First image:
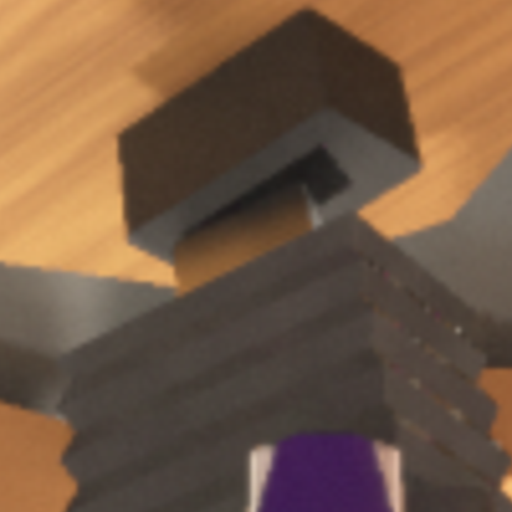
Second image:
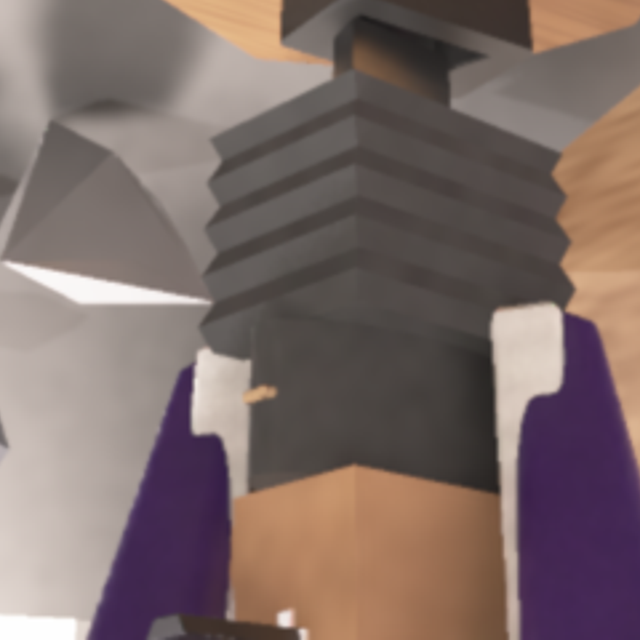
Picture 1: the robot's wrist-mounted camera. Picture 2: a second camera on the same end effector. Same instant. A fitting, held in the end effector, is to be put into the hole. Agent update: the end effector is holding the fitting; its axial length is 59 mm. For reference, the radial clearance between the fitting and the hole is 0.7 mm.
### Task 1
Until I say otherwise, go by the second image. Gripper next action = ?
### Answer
Twist the fitting 8.9° anticlockwise, as seen from its tail end. Shift the fitting 2 mm to the right and 1 mm further from the camera. Then push it straight in.
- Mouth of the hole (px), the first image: (274, 204)
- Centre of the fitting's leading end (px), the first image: (250, 221)
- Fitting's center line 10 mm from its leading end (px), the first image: (270, 348)
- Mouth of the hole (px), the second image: (407, 48)
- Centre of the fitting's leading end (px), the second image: (386, 43)
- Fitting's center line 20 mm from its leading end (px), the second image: (392, 288)
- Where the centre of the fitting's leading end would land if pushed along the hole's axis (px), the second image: (386, 41)
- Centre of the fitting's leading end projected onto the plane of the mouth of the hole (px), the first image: (250, 219)
